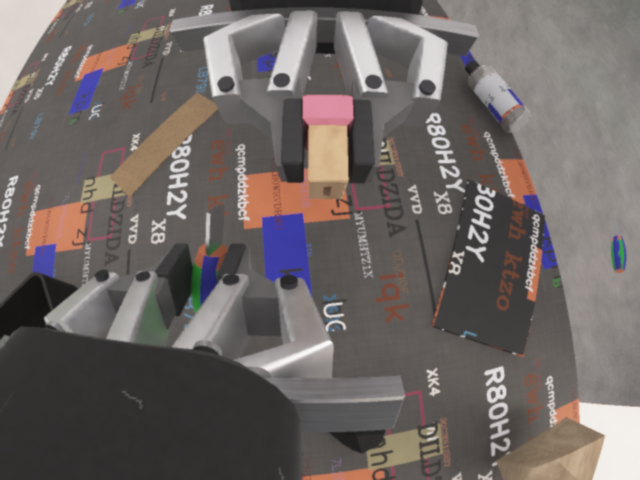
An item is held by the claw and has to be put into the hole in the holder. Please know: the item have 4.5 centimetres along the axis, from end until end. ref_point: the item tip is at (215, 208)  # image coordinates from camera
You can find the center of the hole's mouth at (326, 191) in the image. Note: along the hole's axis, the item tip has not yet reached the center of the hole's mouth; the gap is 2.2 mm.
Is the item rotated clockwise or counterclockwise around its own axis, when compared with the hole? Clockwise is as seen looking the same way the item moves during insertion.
Counterclockwise

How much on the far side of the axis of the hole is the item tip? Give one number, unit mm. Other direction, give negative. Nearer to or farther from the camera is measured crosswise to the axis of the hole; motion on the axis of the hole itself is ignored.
15.6

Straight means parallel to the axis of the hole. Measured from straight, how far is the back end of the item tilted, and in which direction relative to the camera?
34°, away from the camera

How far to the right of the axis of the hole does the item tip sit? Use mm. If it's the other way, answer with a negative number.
-31.2

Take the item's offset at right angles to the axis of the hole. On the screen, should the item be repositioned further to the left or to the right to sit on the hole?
It should be repositioned further to the right.

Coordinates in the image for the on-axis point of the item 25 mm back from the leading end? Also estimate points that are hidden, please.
(212, 278)

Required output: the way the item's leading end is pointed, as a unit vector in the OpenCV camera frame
[0.18, -0.89, -0.43]

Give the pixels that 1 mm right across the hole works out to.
3.8

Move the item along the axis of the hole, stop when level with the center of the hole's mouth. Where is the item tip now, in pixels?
(215, 201)

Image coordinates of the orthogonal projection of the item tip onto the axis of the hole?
(326, 199)

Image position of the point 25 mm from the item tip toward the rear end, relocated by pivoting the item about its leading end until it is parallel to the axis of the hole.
(212, 292)
